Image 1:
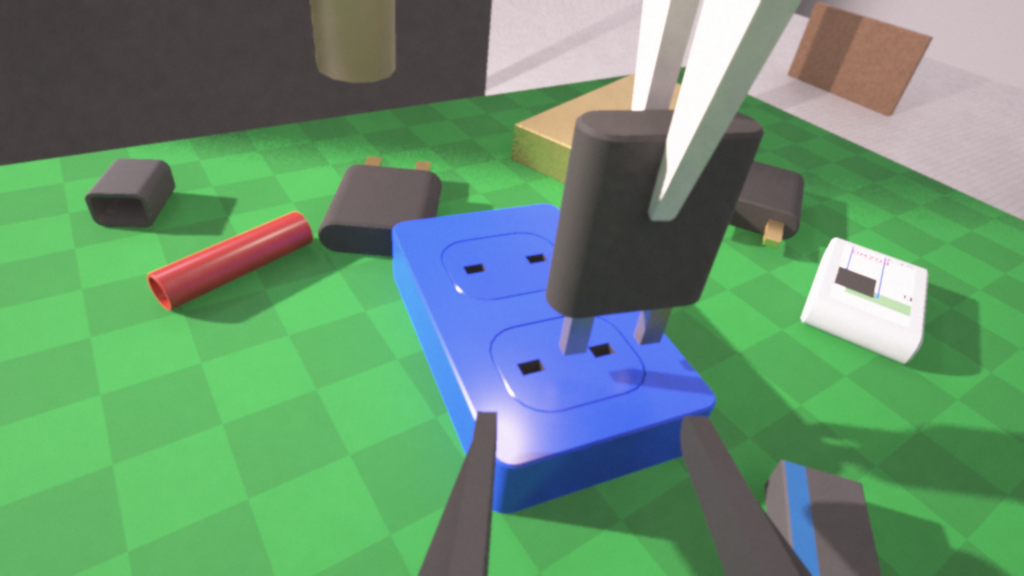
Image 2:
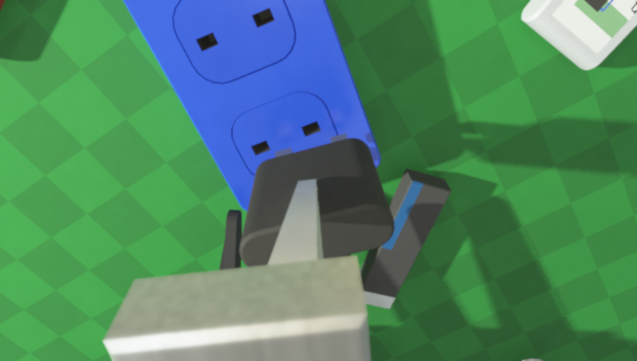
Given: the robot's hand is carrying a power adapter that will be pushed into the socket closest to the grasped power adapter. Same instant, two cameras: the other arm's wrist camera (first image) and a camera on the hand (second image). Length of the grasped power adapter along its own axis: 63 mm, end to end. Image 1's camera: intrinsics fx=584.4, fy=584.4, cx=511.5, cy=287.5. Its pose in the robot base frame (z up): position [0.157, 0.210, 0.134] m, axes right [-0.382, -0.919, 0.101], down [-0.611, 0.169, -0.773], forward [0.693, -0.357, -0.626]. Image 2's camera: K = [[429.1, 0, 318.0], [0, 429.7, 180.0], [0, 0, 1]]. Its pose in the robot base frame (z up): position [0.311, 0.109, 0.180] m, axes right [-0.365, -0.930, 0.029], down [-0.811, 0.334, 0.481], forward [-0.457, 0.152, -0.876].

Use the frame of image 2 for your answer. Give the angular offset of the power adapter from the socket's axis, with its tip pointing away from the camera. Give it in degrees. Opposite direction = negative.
1.0
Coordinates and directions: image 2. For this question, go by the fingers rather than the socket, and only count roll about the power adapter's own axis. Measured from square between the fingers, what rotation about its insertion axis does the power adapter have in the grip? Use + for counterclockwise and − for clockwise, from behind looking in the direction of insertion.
8.9°
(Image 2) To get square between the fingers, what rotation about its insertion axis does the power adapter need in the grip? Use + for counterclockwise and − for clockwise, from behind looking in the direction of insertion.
-8.9°
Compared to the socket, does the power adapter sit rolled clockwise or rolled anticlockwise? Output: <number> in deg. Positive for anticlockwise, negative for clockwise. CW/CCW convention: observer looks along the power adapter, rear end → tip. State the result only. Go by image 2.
-6.3
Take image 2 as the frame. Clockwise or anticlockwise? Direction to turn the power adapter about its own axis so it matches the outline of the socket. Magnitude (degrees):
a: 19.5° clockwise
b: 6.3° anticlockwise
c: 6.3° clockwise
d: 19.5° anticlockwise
b
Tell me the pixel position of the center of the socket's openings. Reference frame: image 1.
[567, 358]
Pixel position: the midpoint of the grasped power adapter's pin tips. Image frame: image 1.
[609, 345]
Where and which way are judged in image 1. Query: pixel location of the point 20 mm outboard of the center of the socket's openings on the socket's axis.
[580, 303]
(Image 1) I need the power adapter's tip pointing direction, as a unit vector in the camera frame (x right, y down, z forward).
[-0.10, 0.78, 0.61]
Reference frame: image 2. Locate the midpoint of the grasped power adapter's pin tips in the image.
[311, 146]
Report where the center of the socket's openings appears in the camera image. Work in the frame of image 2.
[285, 138]
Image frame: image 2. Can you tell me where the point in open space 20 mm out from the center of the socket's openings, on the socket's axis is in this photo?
[283, 160]
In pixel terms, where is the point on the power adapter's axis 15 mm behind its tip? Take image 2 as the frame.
[312, 163]
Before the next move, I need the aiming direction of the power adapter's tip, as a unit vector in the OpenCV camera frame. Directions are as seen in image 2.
[-0.03, -0.47, 0.88]
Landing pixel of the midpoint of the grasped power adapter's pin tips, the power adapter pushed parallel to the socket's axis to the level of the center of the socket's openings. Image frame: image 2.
[311, 139]
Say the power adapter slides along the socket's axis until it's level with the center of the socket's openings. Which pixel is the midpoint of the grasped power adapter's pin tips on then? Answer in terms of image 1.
[605, 362]
